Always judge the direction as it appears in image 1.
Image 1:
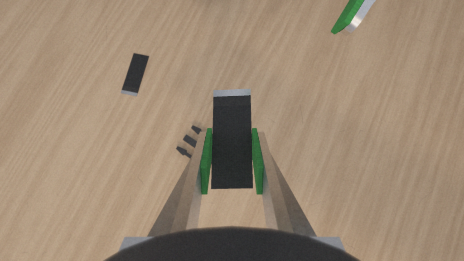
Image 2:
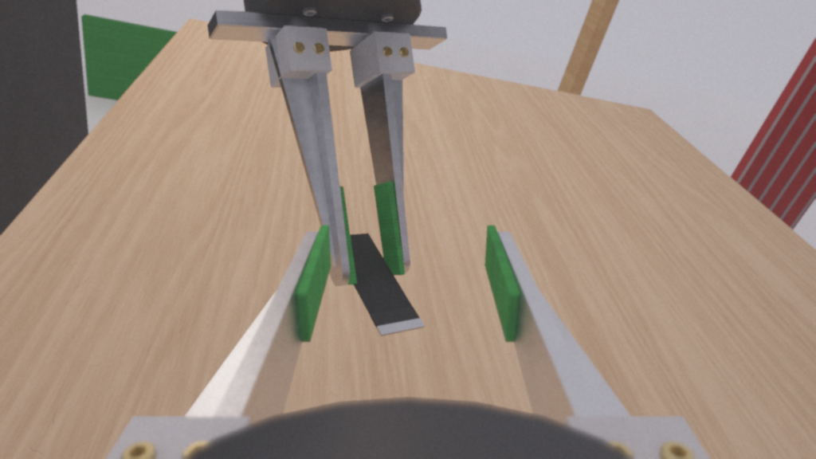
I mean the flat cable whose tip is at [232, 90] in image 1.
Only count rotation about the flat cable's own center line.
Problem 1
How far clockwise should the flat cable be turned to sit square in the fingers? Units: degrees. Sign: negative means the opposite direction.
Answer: 5

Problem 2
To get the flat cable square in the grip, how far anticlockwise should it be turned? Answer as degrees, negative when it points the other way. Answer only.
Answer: -5

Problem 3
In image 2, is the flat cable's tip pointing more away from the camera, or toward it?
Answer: toward

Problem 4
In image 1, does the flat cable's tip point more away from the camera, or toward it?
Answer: away
